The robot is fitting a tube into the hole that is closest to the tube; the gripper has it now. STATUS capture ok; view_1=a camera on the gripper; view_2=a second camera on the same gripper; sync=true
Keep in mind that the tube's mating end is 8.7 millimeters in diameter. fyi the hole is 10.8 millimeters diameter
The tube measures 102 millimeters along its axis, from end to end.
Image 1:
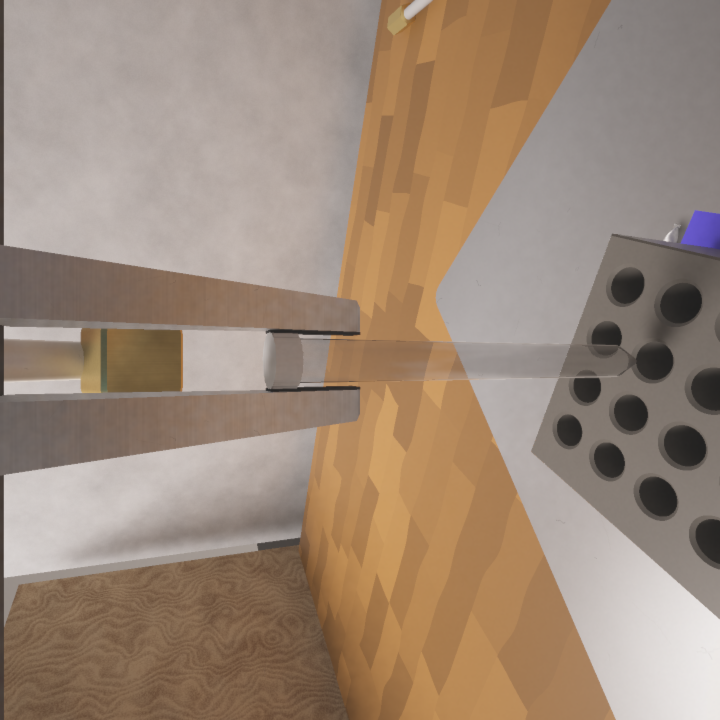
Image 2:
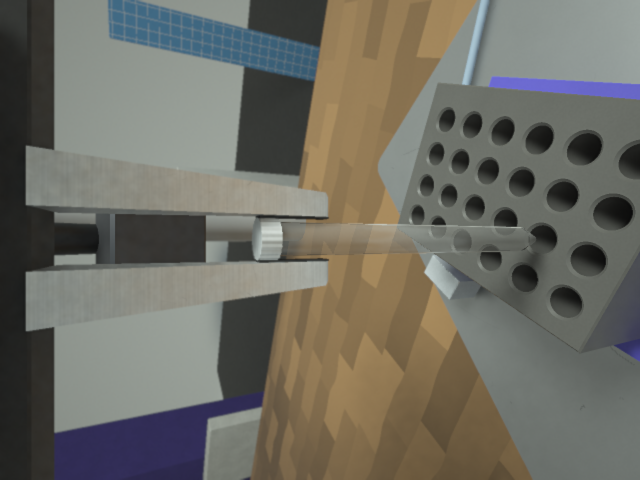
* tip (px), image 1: (632, 361)
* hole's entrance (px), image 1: (651, 360)
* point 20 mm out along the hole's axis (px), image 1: (598, 360)
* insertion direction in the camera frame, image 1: [0.93, 0.00, 0.36]
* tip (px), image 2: (533, 239)
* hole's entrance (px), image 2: (540, 239)
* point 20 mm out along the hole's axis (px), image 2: (504, 239)
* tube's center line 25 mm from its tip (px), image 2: (482, 239)
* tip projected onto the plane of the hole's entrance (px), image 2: (543, 239)
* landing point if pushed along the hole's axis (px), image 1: (647, 361)

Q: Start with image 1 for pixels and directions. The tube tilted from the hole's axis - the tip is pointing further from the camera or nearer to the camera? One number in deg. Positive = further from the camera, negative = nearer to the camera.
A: 2

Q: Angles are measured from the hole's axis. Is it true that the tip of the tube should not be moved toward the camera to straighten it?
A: No

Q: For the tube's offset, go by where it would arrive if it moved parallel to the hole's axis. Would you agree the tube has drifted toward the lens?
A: No

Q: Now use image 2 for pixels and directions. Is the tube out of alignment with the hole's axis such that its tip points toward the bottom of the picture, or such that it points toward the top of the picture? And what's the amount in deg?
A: 0°

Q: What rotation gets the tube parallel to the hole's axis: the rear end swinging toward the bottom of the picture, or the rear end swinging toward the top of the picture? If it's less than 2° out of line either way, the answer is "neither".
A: neither

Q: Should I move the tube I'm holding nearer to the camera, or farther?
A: I should move it farther.

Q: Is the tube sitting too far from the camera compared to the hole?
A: No
